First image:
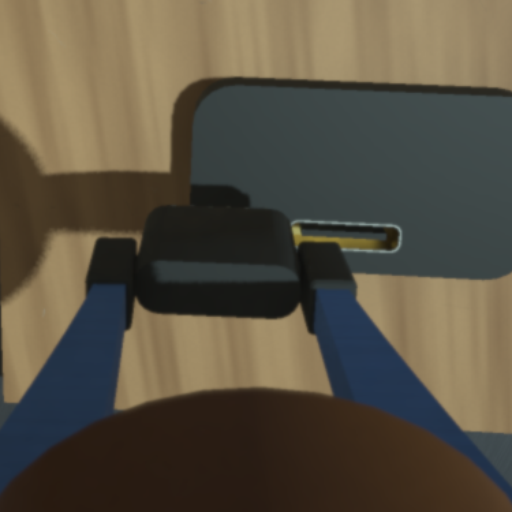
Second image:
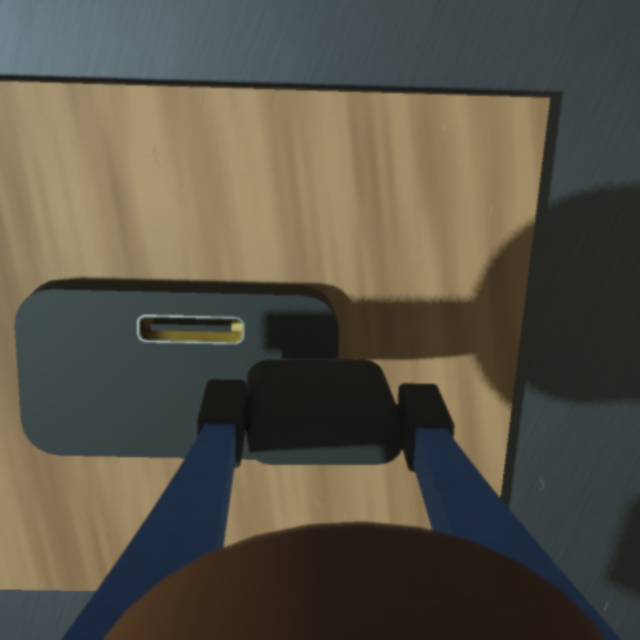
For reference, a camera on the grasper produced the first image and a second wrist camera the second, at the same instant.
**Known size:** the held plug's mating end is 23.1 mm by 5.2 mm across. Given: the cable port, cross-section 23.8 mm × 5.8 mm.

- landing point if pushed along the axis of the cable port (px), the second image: (311, 356)
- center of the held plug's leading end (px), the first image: (218, 217)
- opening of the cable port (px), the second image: (190, 329)
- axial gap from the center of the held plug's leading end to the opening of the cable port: 7 mm
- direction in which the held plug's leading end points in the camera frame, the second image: [-0.03, -0.26, 0.96]
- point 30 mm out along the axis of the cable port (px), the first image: (371, 305)

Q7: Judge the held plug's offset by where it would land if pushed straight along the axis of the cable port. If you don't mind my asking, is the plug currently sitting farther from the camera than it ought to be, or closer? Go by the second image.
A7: farther

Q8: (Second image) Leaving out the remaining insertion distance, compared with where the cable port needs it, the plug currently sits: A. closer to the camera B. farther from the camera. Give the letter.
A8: B
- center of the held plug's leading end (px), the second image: (313, 369)
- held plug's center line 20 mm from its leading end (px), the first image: (217, 260)

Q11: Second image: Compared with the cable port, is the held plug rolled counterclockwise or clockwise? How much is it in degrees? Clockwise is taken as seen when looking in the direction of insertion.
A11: 1 deg counterclockwise
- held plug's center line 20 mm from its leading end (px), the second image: (320, 411)
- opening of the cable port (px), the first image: (344, 236)
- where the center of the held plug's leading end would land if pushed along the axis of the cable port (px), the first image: (218, 204)
